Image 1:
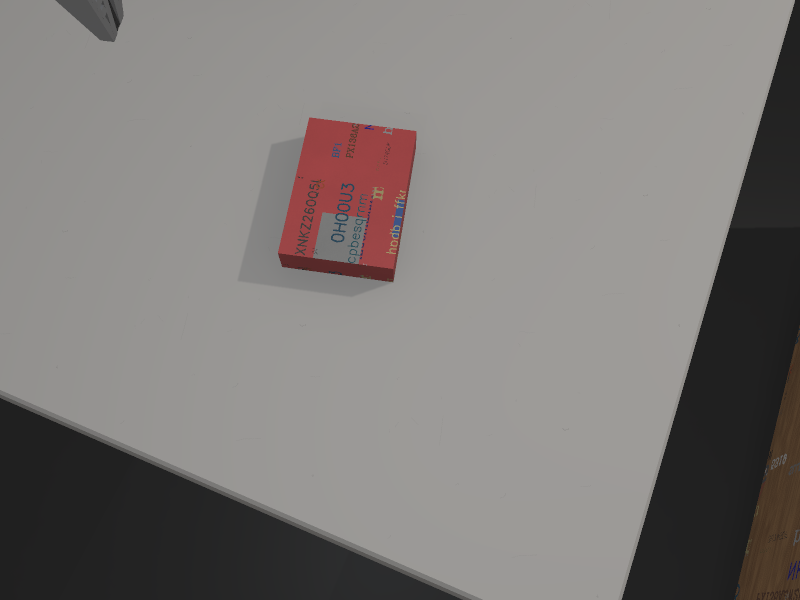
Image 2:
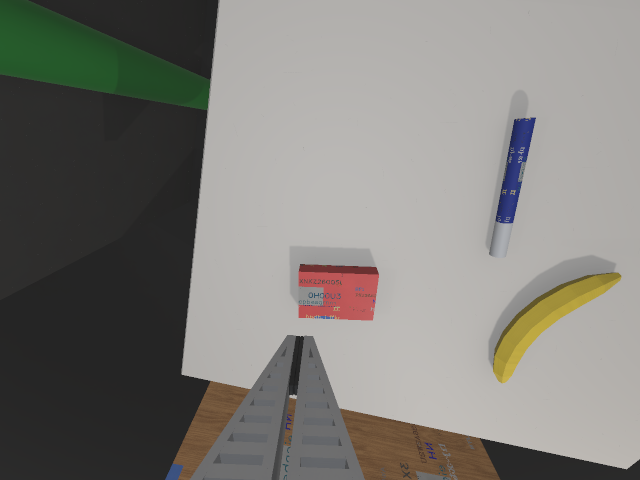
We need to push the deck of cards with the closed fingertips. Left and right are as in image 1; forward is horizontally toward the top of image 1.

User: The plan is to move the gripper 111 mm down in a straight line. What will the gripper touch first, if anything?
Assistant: Nothing
